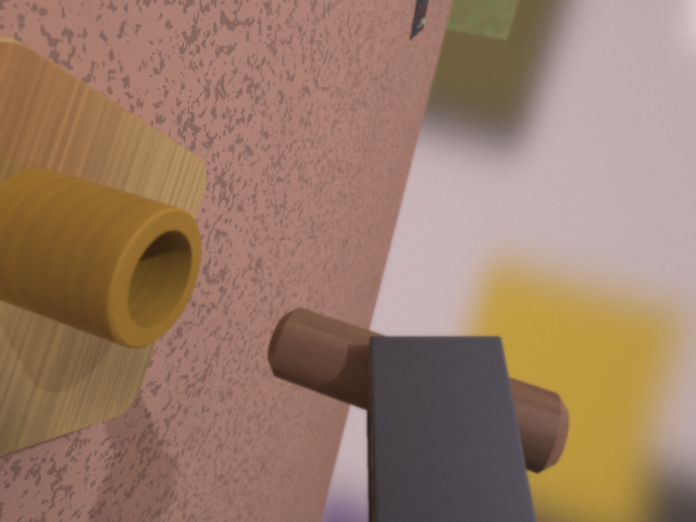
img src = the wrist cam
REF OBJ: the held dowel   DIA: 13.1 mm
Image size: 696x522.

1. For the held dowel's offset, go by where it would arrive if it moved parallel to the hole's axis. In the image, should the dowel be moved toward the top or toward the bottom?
Top
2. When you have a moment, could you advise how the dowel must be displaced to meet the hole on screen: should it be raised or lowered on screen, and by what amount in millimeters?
Raised, 2.9 mm
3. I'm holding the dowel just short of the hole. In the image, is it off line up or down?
down
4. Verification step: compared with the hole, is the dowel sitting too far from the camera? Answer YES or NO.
YES
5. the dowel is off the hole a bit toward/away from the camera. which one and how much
away, 23.6 mm
